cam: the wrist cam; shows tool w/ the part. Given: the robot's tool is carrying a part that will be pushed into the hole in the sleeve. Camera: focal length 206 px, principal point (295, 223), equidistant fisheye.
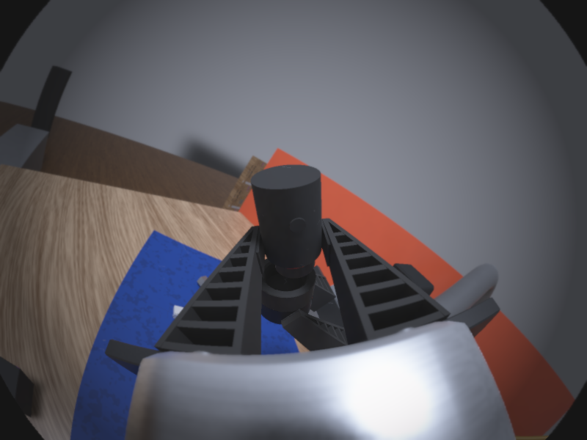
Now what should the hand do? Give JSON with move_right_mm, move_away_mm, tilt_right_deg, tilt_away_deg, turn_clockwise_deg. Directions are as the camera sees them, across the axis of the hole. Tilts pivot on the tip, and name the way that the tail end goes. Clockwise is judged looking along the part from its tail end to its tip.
{"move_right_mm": -4.5, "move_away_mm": -0.2, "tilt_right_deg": 8, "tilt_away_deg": 3, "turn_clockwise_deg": 0}
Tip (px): (295, 264)
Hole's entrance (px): (285, 273)
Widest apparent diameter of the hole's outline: 44 px
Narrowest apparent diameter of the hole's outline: 30 px
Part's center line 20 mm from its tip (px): (291, 230)
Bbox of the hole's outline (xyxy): [263, 259, 307, 289]
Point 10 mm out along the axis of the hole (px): (285, 258)
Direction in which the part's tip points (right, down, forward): [0.08, 0.83, 0.55]
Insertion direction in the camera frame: [-0.06, 0.87, 0.50]
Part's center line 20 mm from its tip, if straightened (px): (297, 229)
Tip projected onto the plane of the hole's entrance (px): (294, 273)
